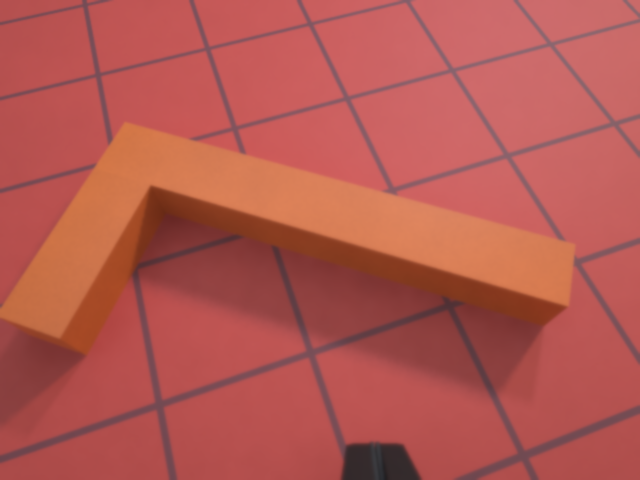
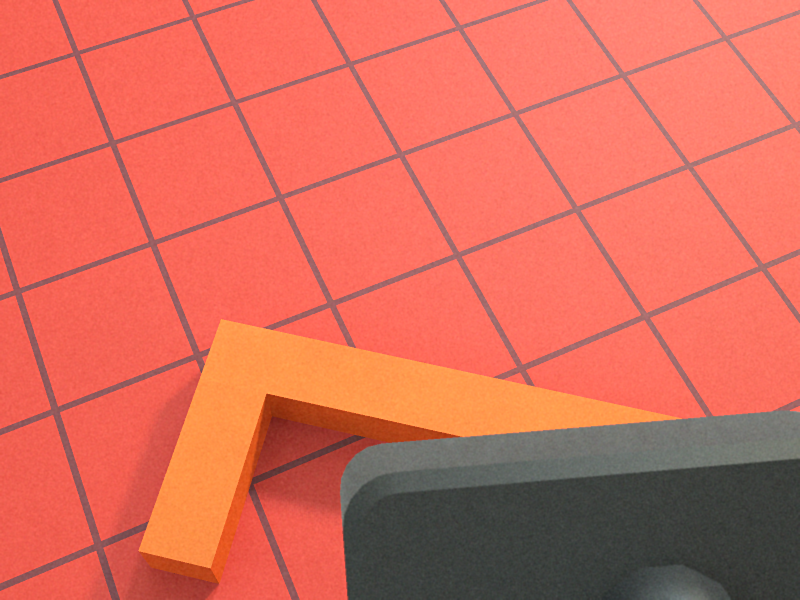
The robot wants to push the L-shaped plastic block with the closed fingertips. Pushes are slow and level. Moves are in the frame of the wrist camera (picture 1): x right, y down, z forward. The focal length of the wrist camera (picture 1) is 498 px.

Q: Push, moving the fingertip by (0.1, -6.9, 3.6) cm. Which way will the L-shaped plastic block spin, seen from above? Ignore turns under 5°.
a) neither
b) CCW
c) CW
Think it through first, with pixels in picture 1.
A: The push goes from (374, 450) to (364, 140).
In picture 1, it goes mostly up.
The center of mass is at (264, 229).
The push's line passes right of the center of mass.
Pushing up, right of the center of mass, turns it counterclockwise.
Answer: b
